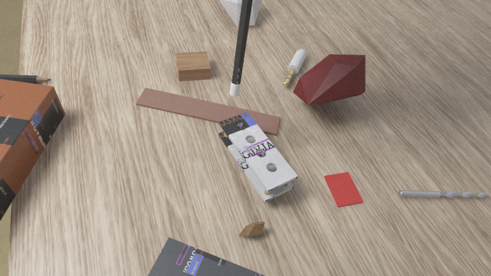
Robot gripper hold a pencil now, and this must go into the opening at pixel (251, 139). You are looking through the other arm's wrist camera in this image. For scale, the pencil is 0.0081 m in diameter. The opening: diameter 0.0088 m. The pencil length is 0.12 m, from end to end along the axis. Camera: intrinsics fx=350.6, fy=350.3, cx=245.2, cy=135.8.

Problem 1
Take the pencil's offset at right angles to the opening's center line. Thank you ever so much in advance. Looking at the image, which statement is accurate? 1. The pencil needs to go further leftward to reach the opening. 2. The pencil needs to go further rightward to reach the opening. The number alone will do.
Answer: 2

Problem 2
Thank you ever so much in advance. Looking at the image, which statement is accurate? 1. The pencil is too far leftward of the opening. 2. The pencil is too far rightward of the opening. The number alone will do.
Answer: 1

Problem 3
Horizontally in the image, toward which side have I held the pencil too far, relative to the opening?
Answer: The left.

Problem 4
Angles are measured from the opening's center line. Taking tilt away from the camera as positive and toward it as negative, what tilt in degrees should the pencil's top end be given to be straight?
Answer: -11°

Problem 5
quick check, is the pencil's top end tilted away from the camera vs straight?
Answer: yes

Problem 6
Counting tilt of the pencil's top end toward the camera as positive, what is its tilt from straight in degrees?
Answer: -11°

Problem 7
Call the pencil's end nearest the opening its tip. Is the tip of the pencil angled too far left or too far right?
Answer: Too far left

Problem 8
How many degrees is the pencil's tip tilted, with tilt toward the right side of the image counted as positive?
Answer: -2°

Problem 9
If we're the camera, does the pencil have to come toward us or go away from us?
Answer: toward us
